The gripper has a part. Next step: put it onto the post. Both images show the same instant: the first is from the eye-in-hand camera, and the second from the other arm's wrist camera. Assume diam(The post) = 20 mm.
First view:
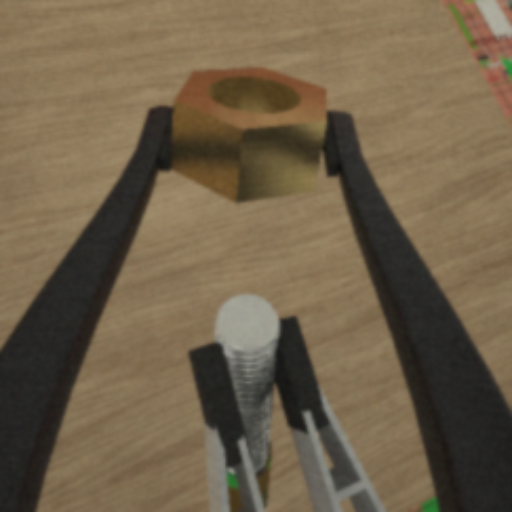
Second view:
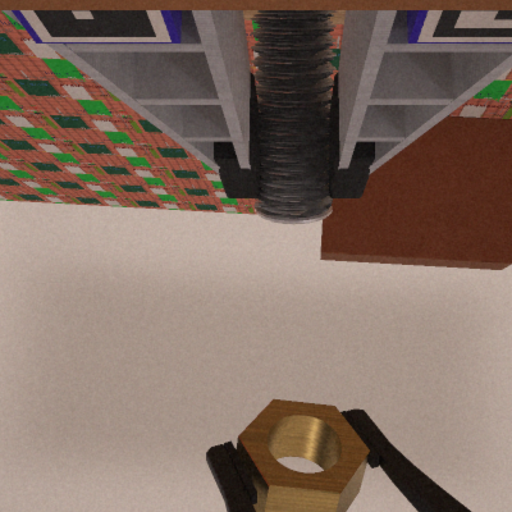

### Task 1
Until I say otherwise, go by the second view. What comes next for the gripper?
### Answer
Swing the part's tail end 8 deg to the right and 9 deg nearer to the camera, pivoting on its leading end. Move the part 3.1 mm to the left and 3.8 mm further from the camera. Then push it straight on.
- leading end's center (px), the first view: (247, 160)
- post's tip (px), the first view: (247, 320)
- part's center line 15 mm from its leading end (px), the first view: (253, 102)
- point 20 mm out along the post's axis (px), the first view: (248, 276)
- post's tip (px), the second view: (293, 211)
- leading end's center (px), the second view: (304, 442)
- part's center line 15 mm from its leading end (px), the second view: (297, 480)
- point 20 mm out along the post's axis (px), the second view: (293, 283)
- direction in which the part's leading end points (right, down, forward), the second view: [0.14, -0.87, -0.48]
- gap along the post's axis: 66.7 mm
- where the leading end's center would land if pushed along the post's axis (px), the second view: (306, 216)
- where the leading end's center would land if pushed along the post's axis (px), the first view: (242, 334)
